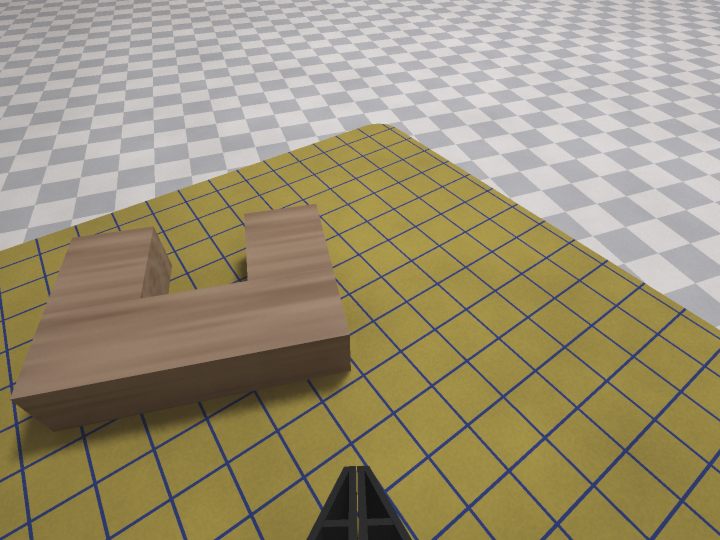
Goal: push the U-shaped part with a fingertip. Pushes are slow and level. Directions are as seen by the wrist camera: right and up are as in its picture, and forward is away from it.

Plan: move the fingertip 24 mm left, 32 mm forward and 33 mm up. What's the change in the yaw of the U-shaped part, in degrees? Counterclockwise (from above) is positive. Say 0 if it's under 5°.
15
